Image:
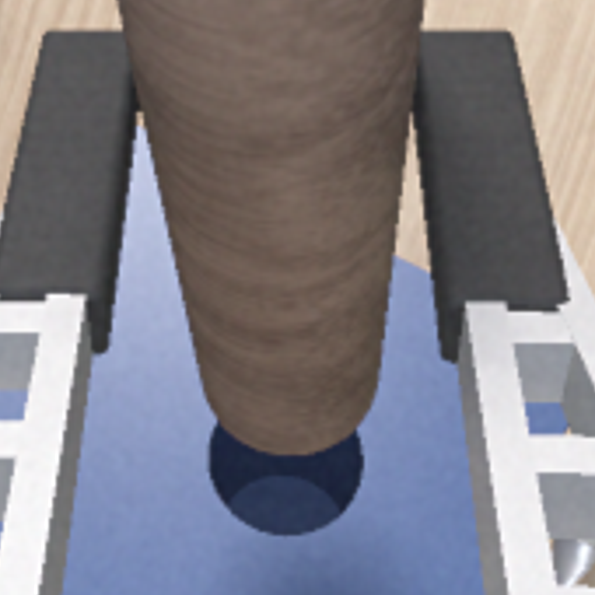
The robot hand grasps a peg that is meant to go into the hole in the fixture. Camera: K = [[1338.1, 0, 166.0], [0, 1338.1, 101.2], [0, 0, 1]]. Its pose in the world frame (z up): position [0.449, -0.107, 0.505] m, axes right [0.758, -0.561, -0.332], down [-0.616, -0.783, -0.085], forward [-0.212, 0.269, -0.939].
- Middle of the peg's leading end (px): [289, 366]
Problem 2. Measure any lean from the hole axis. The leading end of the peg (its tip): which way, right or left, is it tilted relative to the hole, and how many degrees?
Right, 2°
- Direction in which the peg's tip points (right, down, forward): [0.10, 0.51, 0.85]
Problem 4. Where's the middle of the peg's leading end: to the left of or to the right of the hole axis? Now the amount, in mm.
Right, 0.2 mm
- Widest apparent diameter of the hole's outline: 157 px
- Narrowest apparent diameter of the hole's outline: 151 px
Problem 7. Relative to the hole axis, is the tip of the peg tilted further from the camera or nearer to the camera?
Further
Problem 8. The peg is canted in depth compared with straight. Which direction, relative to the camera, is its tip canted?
Away from the camera
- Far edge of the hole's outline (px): [287, 383]
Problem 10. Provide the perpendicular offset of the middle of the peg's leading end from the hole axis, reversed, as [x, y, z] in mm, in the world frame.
[-0.2, 0.0, 0.1]
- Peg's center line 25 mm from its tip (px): [285, 300]
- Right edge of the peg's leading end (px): [379, 370]
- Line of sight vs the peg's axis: 20°
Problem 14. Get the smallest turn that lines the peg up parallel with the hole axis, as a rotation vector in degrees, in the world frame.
[-1, 3, 0]
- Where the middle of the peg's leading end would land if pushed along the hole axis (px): [286, 456]
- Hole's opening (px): [285, 457]
